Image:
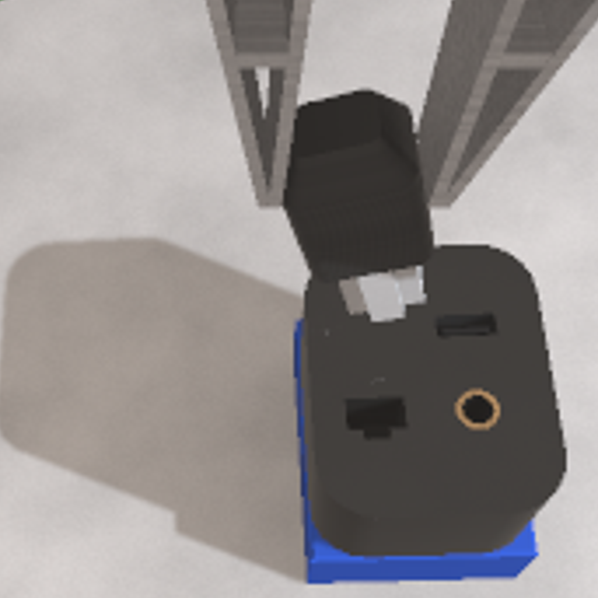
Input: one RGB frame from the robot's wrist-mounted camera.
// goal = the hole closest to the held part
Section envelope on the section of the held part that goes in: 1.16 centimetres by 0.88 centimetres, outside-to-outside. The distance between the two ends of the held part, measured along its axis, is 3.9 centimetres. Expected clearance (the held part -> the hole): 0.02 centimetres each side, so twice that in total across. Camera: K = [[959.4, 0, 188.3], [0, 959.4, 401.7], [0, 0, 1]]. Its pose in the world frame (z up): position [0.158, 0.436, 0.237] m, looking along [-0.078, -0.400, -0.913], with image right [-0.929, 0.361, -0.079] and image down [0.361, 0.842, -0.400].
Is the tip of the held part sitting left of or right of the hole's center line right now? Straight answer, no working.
left

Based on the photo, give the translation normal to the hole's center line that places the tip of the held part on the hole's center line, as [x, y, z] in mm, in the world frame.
[-2.8, 1.7, 0.0]

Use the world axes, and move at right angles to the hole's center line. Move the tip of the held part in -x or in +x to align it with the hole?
-x

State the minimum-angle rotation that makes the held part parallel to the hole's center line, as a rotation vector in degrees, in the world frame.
[-9, -12, 0]
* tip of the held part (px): (385, 291)
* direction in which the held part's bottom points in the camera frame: [0.33, 0.44, 0.83]
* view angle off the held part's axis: 34°
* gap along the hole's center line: 49 mm
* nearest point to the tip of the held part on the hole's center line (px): (406, 293)
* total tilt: 15°
